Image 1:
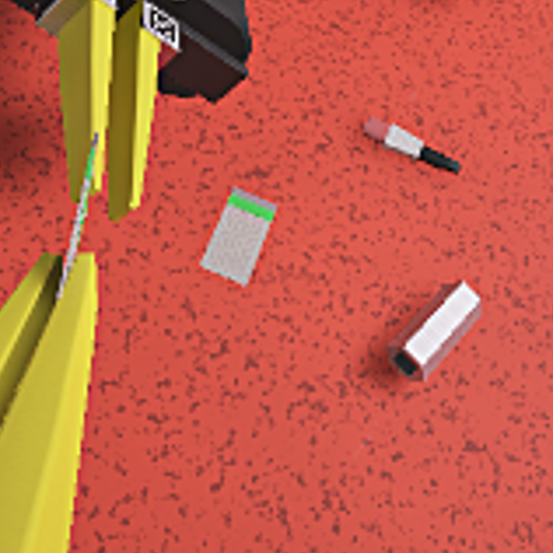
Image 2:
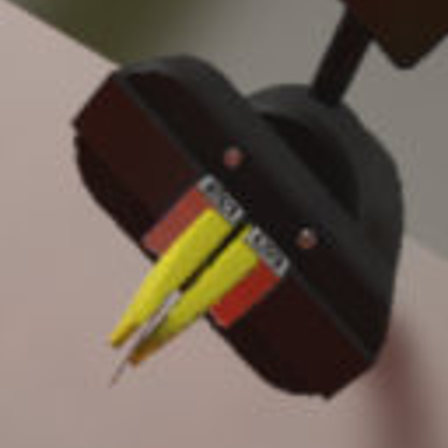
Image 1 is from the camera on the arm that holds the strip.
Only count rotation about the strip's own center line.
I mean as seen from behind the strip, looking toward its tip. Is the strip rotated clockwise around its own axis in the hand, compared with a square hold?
Yes
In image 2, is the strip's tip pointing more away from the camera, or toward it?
Toward
